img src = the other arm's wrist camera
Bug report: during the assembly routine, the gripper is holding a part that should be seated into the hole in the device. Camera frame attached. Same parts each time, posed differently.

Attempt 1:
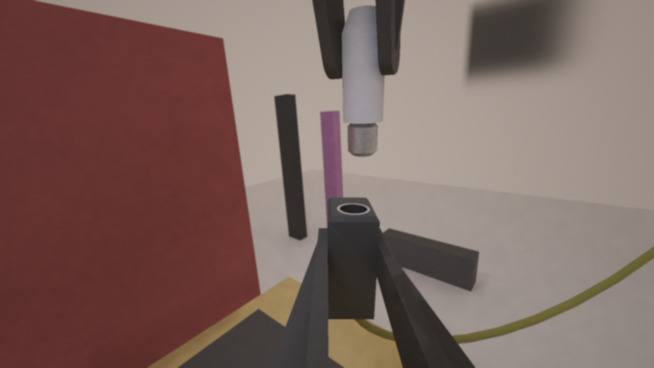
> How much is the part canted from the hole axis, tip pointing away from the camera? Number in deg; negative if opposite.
6
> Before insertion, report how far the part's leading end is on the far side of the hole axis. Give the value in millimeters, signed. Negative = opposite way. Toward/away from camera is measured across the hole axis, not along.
-3
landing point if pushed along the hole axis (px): (360,211)

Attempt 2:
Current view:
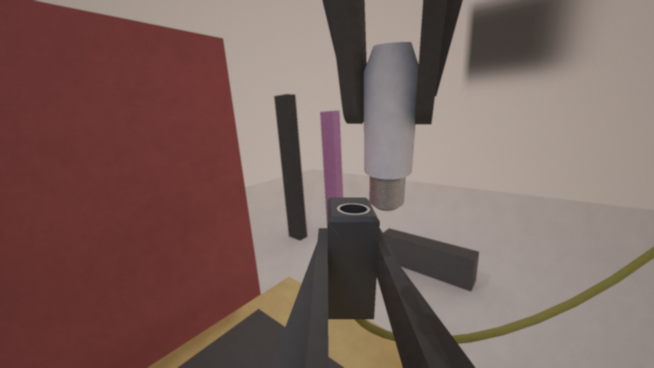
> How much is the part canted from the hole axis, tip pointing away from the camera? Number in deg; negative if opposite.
10
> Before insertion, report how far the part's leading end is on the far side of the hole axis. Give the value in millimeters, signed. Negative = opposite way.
-21
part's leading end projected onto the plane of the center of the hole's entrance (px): (384,229)

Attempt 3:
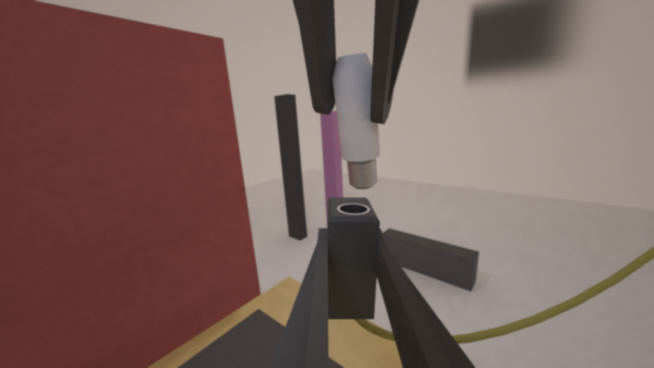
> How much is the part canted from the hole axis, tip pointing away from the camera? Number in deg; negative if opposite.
9
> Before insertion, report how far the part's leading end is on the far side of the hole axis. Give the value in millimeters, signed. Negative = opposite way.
-2
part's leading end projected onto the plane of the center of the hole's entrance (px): (362,210)

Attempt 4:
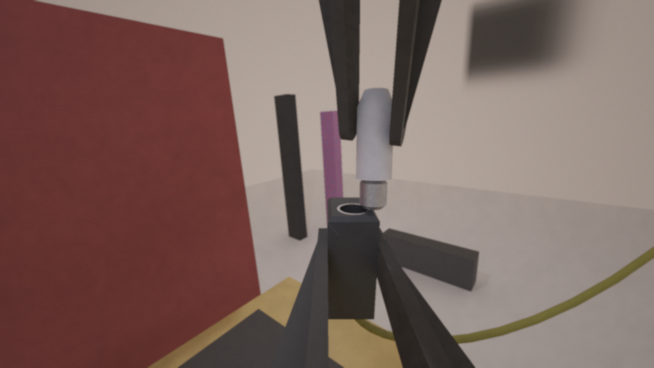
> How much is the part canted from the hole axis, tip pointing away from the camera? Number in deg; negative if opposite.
-5
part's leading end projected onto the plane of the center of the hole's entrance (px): (372,208)
